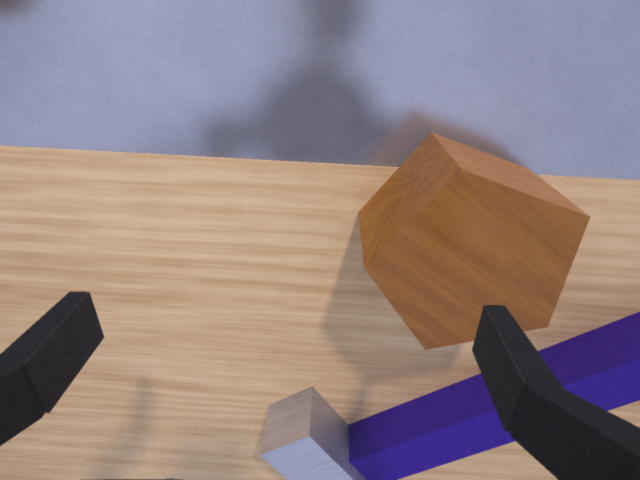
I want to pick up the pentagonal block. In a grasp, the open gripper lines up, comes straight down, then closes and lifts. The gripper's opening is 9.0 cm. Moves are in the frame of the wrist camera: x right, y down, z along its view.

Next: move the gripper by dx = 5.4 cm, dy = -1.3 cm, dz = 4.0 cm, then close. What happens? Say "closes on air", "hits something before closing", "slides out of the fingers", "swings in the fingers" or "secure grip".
secure grip

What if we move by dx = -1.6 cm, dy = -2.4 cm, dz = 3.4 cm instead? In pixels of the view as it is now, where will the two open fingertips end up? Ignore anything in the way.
[106, 222] and [386, 230]

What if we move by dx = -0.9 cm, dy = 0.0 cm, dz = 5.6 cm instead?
[155, 287] and [395, 295]

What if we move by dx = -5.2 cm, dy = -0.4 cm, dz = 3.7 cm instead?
[2, 282] and [274, 291]

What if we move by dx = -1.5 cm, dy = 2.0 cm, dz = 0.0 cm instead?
[33, 397] and [411, 411]

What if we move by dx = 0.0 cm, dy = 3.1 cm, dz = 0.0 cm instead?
[97, 445] and [477, 461]

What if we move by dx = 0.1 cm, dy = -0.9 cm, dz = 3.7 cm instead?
[162, 266] and [436, 274]

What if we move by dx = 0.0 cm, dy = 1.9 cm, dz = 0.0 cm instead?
[97, 393] and [477, 408]
